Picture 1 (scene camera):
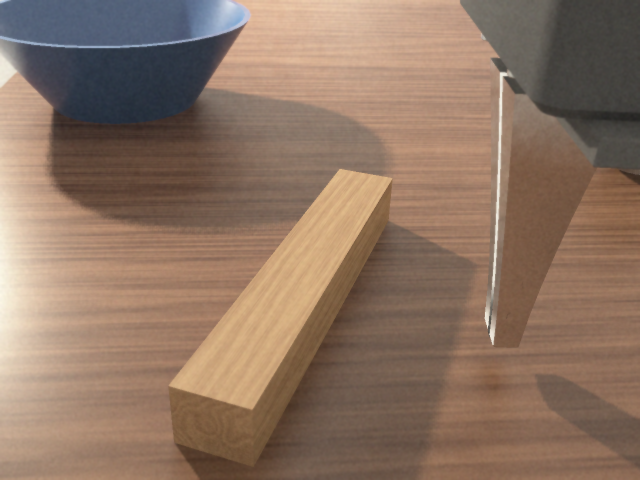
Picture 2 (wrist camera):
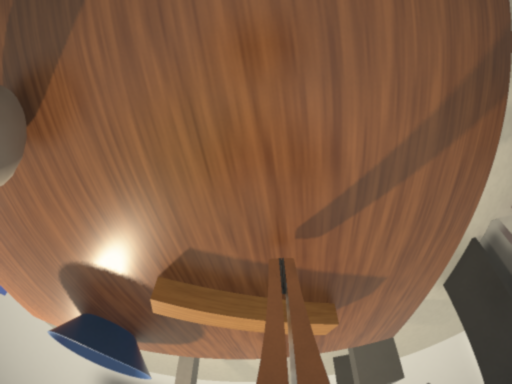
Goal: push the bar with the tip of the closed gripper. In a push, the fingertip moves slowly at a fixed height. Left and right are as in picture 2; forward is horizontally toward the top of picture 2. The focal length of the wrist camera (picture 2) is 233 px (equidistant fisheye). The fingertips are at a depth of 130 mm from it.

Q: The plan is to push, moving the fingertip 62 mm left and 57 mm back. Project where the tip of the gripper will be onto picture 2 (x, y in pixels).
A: [194, 304]

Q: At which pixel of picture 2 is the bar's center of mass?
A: [248, 313]

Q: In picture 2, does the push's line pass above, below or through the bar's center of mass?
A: Above it

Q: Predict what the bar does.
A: It slides, and turns counterclockwise by about 15° (seen from above).
